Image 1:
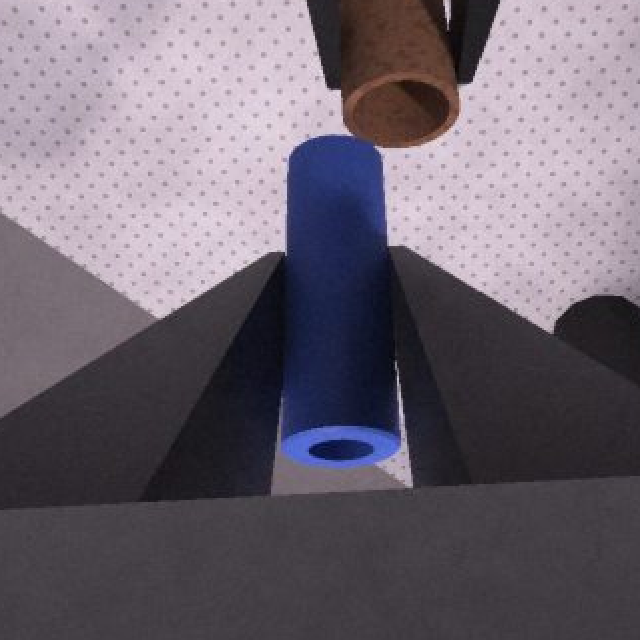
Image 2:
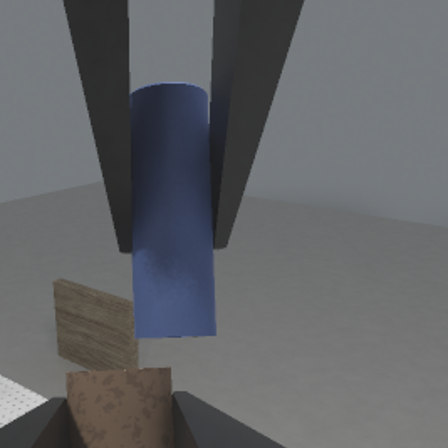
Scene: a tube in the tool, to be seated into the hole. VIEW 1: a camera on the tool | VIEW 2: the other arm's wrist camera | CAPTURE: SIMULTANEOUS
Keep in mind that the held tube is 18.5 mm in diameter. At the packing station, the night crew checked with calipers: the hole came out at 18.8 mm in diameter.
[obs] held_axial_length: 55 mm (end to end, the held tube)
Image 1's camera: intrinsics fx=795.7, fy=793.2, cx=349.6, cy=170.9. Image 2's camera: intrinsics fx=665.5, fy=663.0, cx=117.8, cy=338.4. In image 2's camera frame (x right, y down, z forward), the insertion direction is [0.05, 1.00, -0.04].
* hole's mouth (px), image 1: (401, 112)
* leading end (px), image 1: (335, 164)
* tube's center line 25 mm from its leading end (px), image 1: (337, 277)
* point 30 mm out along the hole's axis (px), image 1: (415, 248)
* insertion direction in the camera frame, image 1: [-0.04, -0.81, 0.58]
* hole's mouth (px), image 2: (118, 369)
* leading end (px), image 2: (175, 337)
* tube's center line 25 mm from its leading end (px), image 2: (171, 227)
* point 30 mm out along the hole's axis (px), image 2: (111, 233)
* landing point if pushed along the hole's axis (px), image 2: (176, 366)
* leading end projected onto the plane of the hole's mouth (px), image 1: (334, 137)

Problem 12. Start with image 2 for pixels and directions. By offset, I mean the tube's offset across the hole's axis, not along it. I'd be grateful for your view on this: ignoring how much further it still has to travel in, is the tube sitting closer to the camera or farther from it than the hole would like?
farther

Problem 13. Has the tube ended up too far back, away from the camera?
Yes

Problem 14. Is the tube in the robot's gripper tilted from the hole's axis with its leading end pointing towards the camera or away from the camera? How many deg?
1° away
